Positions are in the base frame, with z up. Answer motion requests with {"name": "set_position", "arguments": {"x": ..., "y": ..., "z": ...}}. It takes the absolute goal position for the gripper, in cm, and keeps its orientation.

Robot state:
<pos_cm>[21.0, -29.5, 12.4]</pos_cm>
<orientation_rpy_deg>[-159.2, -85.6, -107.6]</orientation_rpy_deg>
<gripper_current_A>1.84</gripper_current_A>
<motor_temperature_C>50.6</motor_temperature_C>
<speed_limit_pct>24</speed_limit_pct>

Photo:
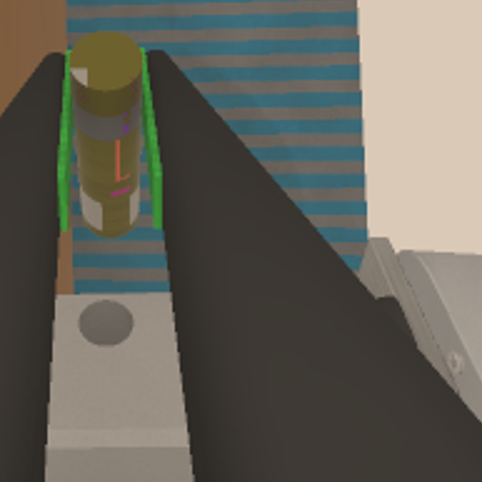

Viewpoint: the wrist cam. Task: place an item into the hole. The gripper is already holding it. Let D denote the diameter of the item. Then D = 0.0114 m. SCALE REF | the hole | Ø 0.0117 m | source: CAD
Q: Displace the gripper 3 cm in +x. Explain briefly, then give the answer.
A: Now at [21.0, -29.5, 12.4]
Move by [3.0, 0.0, 0.0]
x: 21.0 + 3.0 = 24.0
y: -29.5 + 0.0 = -29.5
z: 12.4 + 0.0 = 12.4
Answer: {"name": "set_position", "arguments": {"x": 24.0, "y": -29.5, "z": 12.4}}
